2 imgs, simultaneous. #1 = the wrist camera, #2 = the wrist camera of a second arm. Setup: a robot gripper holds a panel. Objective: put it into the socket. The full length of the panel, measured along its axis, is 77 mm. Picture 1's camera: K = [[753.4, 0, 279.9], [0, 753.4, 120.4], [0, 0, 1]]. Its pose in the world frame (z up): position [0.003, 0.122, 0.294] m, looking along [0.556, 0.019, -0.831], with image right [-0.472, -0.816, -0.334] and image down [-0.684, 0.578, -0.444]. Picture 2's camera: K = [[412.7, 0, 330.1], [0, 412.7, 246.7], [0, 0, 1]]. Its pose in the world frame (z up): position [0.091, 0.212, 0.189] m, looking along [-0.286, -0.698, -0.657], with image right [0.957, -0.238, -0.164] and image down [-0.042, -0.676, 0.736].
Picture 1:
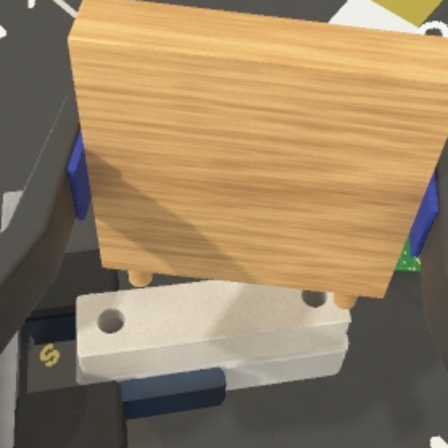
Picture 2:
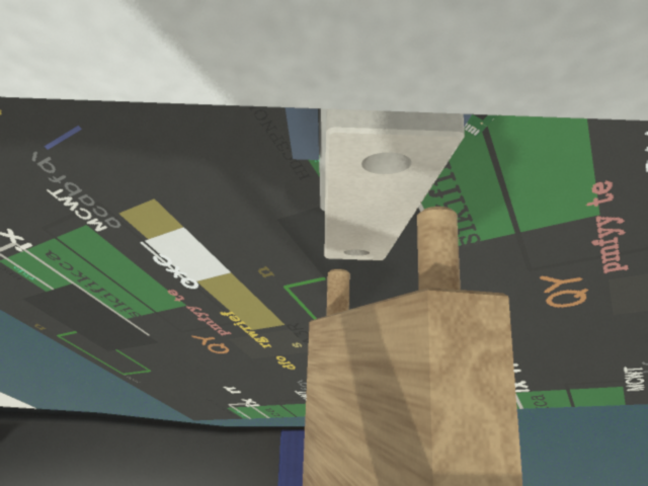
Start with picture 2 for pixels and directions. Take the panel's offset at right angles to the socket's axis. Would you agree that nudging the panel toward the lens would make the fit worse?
No
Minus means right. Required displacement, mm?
1.3 mm
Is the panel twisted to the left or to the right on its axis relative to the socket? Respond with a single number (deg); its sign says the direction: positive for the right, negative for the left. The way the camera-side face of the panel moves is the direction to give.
+14.6
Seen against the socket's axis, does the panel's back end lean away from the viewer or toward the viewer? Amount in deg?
0.0°
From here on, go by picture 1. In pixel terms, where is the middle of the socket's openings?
[215, 307]
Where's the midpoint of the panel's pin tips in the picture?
[242, 289]
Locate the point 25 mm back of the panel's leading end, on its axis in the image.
[249, 228]
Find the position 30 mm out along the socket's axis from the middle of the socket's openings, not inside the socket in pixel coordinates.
[220, 235]
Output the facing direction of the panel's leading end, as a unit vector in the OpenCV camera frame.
[-0.09, 0.67, 0.74]
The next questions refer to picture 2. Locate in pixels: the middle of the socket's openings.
[366, 222]
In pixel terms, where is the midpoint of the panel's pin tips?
[374, 249]
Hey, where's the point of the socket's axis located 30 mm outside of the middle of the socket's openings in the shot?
[365, 401]
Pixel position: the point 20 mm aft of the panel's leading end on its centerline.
[373, 358]
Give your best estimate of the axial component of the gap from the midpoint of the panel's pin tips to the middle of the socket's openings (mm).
3.3
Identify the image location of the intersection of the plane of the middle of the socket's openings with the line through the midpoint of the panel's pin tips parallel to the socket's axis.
[374, 232]
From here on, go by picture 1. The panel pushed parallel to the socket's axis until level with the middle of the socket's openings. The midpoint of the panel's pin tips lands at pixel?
[241, 296]
